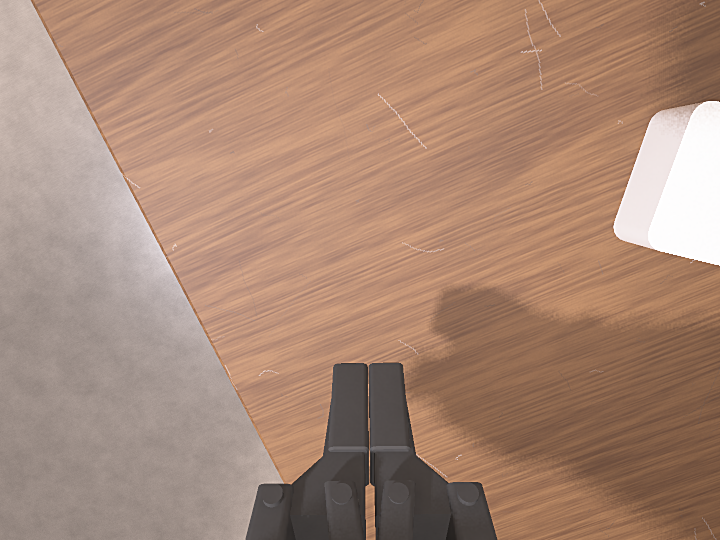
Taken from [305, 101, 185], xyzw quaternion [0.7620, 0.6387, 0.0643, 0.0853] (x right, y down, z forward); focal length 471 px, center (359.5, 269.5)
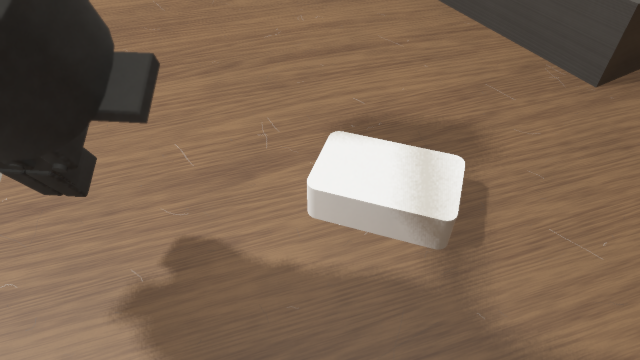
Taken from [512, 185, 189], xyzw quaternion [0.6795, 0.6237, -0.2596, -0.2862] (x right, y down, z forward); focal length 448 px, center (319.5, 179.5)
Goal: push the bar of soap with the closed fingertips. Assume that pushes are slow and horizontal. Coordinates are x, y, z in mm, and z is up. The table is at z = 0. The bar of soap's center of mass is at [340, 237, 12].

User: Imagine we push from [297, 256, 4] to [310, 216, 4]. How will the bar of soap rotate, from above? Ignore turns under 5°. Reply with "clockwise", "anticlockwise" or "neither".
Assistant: anticlockwise
